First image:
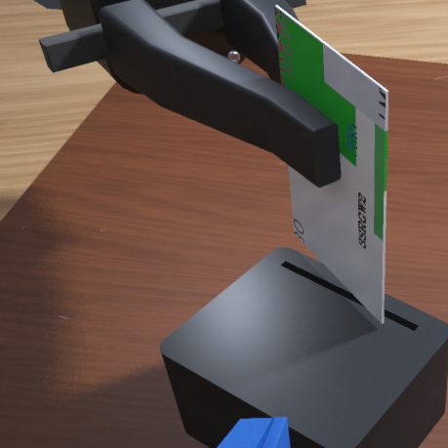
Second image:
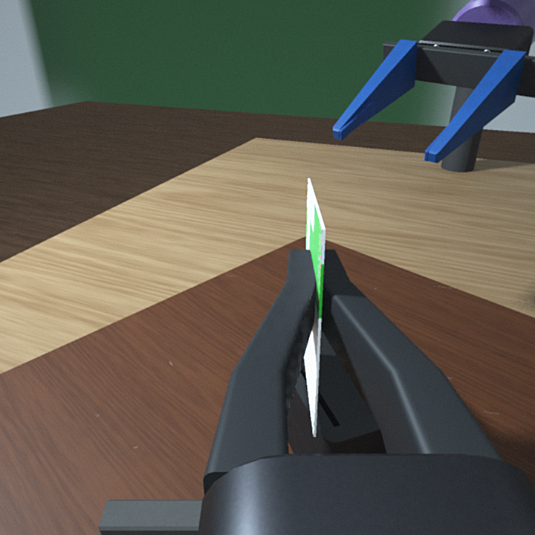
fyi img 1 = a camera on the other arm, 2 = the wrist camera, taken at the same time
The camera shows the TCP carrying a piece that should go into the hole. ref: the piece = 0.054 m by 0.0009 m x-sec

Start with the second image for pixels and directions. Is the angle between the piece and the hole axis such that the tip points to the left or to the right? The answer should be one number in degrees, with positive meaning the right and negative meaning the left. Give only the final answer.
1
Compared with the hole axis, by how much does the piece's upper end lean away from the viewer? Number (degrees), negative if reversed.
1
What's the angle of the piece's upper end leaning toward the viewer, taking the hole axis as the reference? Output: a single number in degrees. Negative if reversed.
-1
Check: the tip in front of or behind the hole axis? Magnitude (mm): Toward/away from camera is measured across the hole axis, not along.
In front, 7.6 mm
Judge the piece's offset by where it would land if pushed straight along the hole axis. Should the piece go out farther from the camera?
Yes
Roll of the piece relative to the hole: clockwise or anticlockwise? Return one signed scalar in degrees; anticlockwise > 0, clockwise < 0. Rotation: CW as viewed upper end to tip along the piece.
-20
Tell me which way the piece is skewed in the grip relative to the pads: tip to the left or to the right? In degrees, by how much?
Right, 1 degree
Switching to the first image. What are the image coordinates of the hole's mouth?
[347, 294]
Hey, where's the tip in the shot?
[336, 276]
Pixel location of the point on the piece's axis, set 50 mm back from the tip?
[332, 156]
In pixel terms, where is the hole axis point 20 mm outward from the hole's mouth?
[344, 250]
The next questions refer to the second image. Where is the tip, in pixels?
[308, 388]
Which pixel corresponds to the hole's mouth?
[308, 380]
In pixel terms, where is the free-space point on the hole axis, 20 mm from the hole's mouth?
[310, 345]
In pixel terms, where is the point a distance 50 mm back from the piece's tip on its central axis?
[312, 289]
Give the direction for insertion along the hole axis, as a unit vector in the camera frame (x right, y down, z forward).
[0.00, 0.88, 0.48]
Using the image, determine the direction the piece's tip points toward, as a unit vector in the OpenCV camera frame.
[0.02, 0.89, 0.45]
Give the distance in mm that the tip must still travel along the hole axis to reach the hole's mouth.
2.5 mm
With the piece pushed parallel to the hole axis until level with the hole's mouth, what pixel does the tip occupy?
[308, 392]
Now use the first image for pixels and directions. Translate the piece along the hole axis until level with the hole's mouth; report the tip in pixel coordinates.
[337, 281]
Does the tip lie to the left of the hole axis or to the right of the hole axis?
Left
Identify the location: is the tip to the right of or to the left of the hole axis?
Left
